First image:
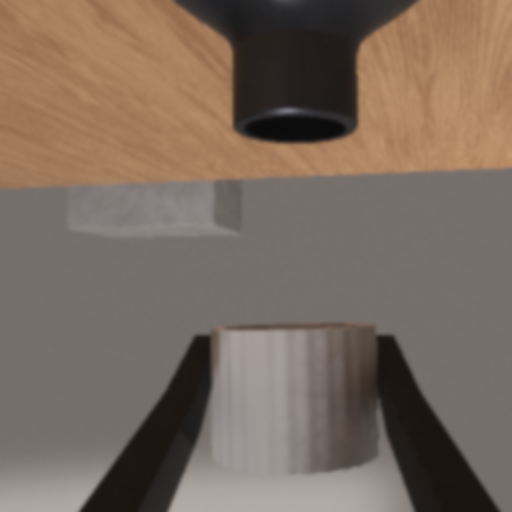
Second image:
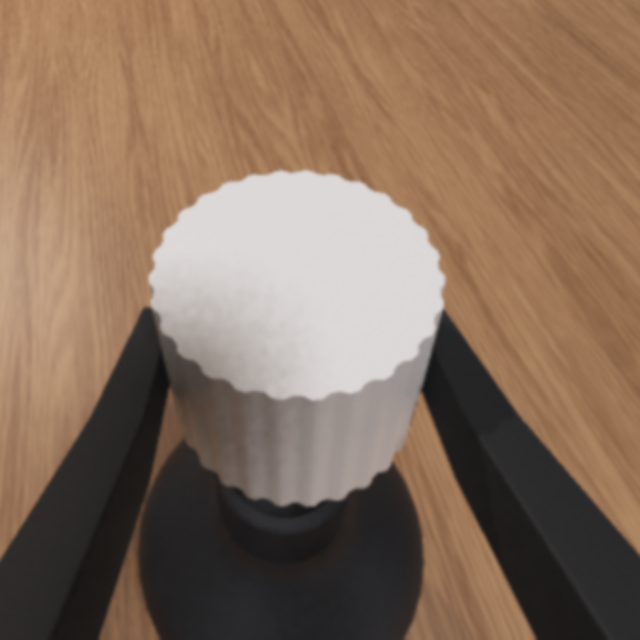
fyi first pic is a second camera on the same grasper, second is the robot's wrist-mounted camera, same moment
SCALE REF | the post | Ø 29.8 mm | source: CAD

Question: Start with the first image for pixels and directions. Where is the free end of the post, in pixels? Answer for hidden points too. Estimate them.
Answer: (295, 129)

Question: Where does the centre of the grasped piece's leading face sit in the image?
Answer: (293, 326)

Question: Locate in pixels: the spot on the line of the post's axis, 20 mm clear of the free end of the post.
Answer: (295, 213)

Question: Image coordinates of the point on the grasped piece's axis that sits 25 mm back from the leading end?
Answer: (296, 443)

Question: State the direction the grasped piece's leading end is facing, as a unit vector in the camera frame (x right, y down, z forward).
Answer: [-0.02, -1.00, 0.07]

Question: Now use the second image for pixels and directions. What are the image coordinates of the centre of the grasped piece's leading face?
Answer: (293, 383)

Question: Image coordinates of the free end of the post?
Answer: (283, 457)

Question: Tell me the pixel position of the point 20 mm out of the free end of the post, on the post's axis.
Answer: (285, 409)

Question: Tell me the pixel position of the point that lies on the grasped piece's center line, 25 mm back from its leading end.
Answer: (294, 277)

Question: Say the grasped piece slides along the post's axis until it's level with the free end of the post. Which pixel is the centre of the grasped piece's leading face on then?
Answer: (286, 504)

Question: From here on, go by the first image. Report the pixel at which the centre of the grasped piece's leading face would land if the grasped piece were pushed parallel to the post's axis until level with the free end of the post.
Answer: (293, 118)

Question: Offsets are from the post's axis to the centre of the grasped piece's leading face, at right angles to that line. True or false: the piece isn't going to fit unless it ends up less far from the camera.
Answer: False

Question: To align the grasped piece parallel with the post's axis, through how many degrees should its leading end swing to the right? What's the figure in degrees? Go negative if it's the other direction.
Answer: 1.4

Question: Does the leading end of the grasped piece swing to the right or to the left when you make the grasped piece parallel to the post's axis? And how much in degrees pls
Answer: right, 1.4 deg

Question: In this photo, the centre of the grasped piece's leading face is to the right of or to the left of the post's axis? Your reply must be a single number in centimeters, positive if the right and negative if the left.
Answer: 0.0

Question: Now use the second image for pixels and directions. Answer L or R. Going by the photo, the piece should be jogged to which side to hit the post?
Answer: L

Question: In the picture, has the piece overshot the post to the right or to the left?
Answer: It has overshot to the right.
